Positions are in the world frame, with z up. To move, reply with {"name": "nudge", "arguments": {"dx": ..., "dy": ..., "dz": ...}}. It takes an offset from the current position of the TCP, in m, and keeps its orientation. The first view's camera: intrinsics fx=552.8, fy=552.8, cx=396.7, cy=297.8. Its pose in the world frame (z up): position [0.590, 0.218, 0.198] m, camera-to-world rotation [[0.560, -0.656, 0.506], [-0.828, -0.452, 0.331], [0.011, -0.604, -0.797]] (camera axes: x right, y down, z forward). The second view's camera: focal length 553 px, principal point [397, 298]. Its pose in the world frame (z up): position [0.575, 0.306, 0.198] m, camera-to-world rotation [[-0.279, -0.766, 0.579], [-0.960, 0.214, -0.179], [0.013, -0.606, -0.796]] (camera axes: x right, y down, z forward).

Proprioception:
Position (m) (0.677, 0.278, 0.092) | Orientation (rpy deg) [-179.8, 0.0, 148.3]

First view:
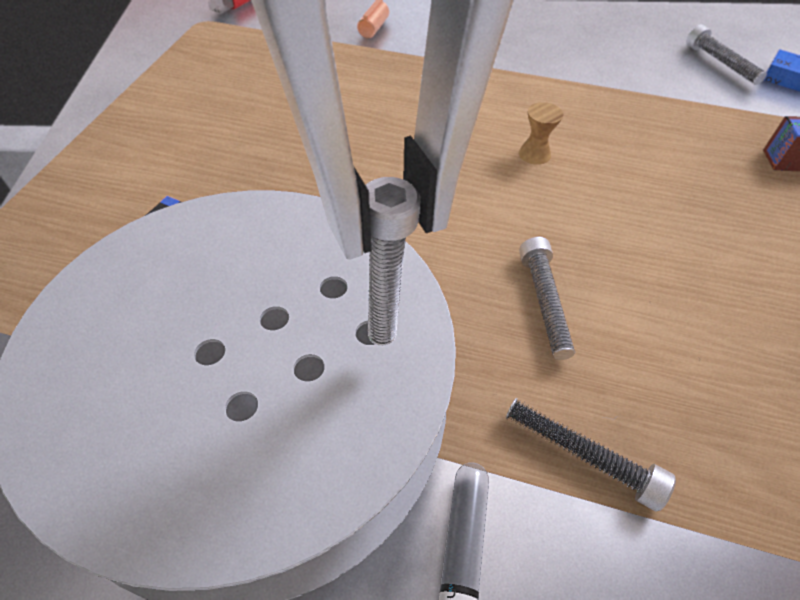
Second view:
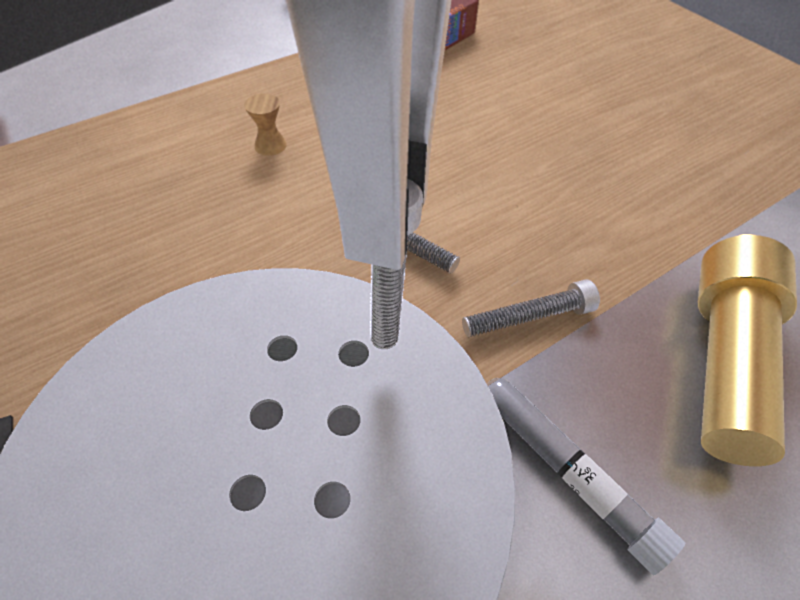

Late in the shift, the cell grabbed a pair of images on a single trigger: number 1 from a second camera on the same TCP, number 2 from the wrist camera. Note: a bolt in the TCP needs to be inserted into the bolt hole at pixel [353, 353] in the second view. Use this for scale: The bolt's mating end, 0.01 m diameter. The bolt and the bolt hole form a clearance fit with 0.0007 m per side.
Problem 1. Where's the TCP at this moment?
(0.677, 0.278, 0.092)

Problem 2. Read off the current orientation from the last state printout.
[-179.8, 0.0, 148.3]

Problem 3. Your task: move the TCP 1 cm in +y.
{"name": "nudge", "arguments": {"dx": 0.000, "dy": 0.010, "dz": 0.000}}
